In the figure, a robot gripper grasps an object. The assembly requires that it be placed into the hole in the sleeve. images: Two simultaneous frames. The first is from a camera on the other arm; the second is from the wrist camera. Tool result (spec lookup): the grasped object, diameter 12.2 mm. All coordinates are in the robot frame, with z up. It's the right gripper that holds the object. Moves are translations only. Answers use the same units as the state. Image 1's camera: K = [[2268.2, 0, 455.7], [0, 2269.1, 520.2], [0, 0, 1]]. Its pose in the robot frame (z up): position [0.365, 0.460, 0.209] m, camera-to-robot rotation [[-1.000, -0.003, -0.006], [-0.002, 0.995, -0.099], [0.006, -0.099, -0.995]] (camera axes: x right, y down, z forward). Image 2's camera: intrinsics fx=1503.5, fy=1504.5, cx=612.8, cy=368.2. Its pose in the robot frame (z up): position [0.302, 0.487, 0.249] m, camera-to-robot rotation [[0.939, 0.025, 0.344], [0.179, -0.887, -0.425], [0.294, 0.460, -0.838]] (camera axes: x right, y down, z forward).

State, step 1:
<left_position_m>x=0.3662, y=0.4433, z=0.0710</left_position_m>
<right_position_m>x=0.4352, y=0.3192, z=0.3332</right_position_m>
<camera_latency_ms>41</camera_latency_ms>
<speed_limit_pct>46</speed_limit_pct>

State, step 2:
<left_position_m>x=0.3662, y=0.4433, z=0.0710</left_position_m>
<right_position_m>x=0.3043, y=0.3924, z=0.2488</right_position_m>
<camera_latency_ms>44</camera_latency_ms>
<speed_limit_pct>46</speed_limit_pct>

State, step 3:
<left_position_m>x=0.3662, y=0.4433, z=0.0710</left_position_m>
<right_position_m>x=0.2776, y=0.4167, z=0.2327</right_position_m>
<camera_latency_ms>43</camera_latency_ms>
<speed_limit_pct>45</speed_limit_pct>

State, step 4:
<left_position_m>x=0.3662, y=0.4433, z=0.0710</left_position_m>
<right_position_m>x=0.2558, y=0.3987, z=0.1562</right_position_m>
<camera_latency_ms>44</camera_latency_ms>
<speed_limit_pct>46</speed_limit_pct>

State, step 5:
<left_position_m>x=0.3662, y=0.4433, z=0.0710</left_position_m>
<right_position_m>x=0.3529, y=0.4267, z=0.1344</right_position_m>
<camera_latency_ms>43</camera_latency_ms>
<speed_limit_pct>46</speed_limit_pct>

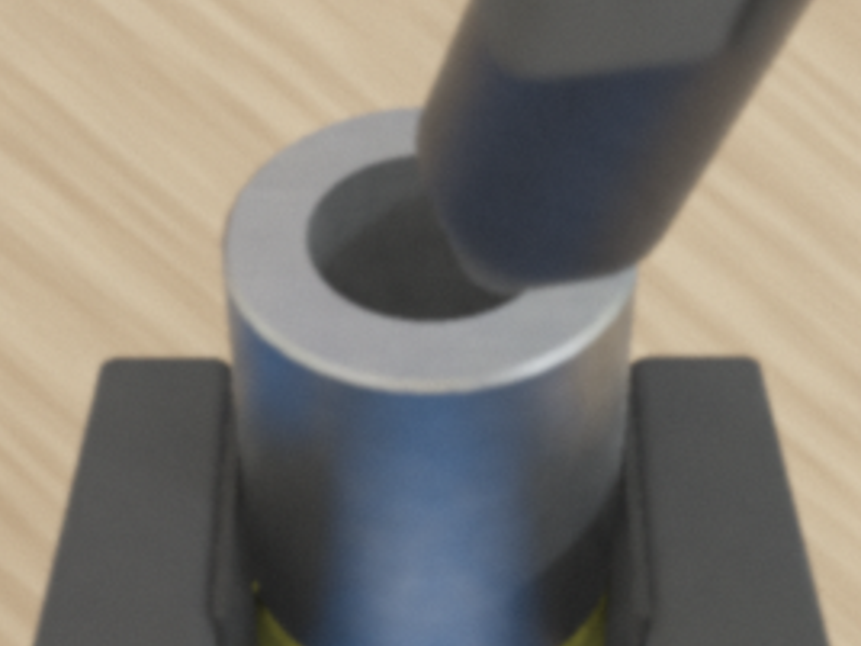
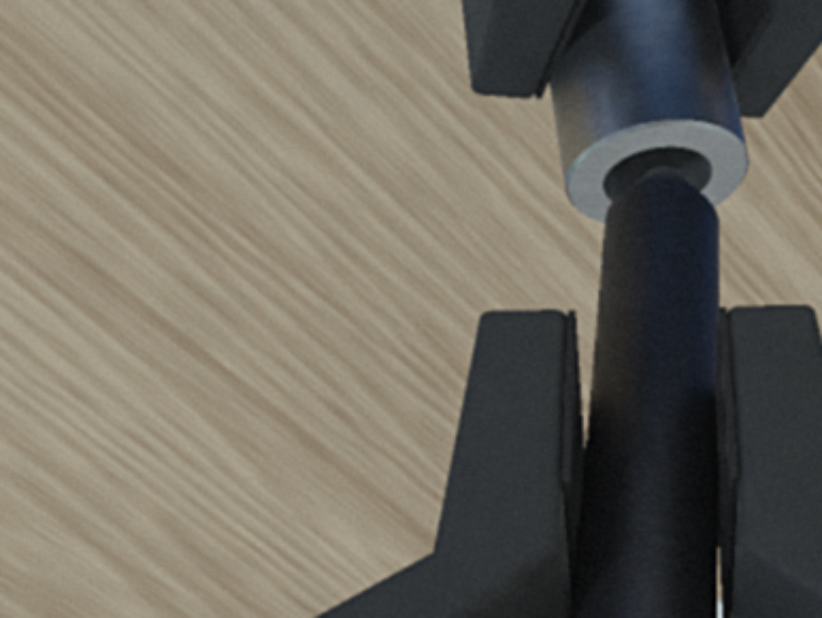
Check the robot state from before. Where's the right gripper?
x=0.3529, y=0.4267, z=0.1344
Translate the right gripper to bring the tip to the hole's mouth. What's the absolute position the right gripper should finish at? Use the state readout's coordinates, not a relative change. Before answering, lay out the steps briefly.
Now at x=0.3529, y=0.4267, z=0.1344
Move by x=0.0033, y=-0.0033, z=-0.0099
x: 0.3529 + 0.0033 = 0.3562
y: 0.4267 - 0.0033 = 0.4234
z: 0.1344 - 0.0099 = 0.1245
=> x=0.3562, y=0.4234, z=0.1245
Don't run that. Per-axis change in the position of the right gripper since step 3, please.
x=0.0753, y=0.0100, z=-0.0983
